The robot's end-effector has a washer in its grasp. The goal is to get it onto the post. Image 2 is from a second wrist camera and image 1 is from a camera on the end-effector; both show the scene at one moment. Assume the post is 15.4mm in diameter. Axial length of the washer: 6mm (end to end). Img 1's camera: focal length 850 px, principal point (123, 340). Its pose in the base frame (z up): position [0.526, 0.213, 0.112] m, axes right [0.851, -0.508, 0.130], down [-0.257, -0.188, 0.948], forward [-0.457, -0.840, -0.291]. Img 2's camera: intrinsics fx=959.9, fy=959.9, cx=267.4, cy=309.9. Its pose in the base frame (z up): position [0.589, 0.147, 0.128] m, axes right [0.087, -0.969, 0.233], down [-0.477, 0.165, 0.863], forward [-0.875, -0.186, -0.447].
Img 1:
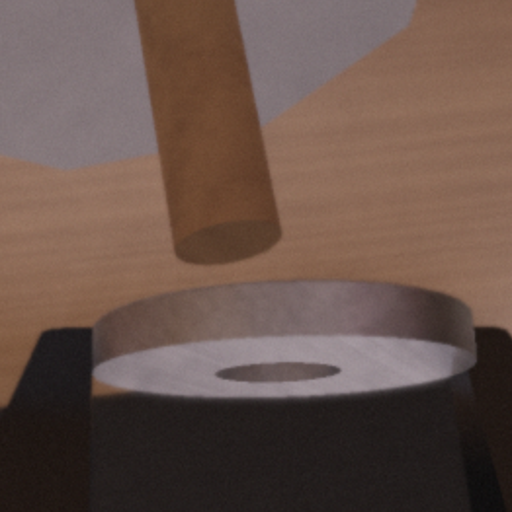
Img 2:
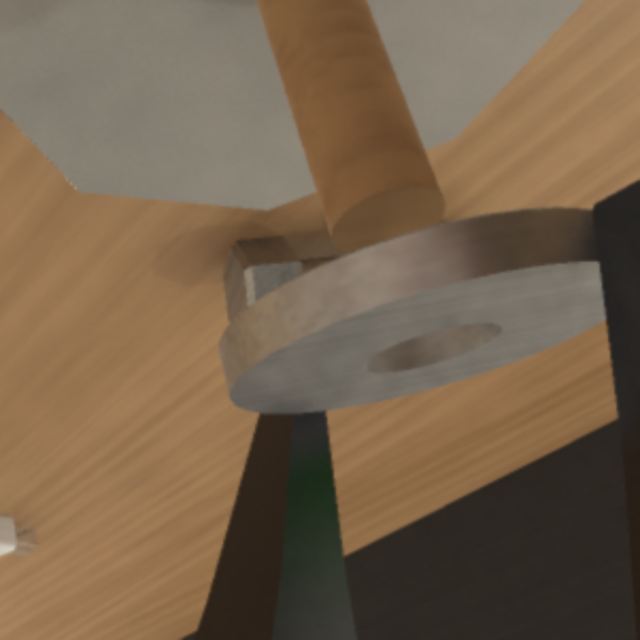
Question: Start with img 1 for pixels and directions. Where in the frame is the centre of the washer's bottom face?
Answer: (275, 327)
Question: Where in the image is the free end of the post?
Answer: (228, 243)
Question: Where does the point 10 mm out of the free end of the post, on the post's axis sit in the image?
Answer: (240, 309)
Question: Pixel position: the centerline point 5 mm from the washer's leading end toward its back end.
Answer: (276, 364)
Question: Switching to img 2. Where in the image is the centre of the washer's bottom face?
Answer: (417, 300)
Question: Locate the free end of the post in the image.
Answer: (388, 222)
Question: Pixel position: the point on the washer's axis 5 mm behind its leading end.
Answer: (429, 340)
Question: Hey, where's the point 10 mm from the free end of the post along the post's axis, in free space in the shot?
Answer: (411, 287)
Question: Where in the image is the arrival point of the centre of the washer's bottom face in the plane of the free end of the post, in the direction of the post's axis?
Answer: (382, 201)
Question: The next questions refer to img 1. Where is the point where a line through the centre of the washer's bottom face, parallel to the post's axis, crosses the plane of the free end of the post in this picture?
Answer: (256, 228)
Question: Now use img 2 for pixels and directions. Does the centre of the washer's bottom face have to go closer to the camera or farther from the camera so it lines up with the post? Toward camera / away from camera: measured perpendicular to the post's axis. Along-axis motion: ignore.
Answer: farther
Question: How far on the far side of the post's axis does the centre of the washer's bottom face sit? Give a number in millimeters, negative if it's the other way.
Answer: -5.4
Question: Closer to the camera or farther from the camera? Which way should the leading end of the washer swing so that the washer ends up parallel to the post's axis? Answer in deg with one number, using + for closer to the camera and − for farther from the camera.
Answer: -9
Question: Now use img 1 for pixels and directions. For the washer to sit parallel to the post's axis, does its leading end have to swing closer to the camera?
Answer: no
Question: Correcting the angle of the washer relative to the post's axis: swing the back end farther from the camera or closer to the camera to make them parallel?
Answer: closer
